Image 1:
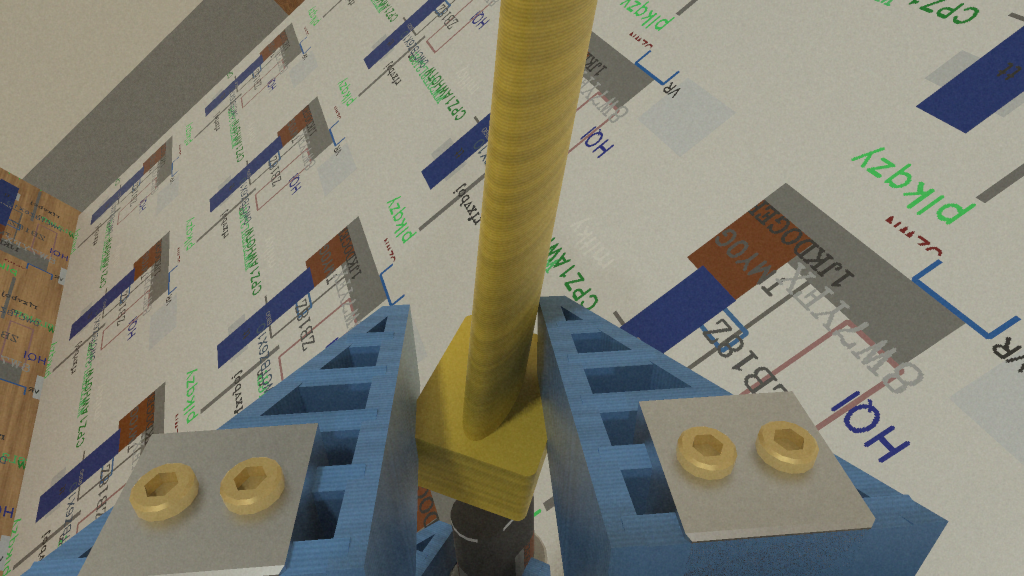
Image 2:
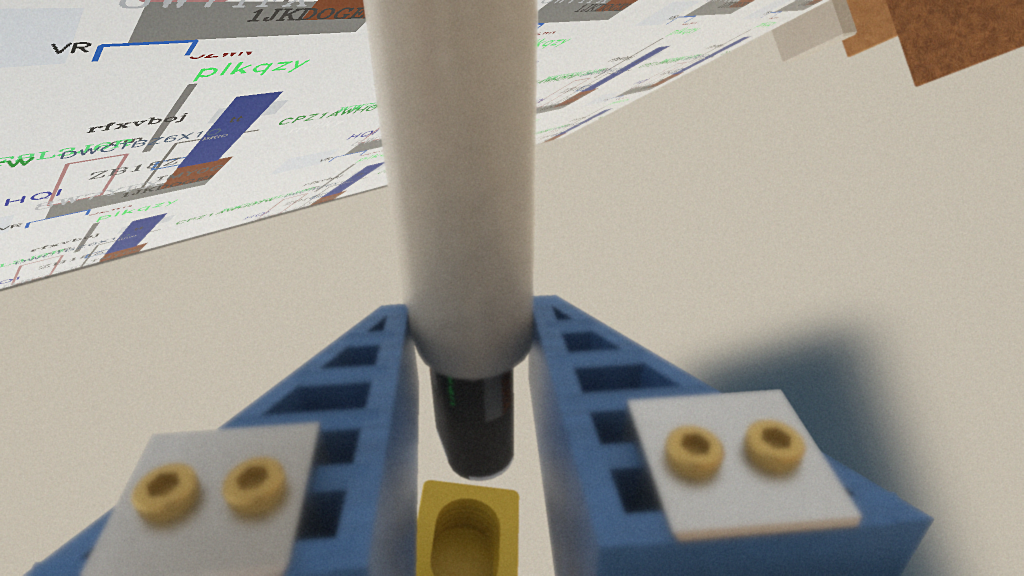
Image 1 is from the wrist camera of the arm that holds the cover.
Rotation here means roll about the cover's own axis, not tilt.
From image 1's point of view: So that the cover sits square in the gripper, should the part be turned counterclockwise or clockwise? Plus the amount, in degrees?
counterclockwise, 23°

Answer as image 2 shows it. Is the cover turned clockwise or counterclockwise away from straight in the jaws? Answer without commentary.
counterclockwise

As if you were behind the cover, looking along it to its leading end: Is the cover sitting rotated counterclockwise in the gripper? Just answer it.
no
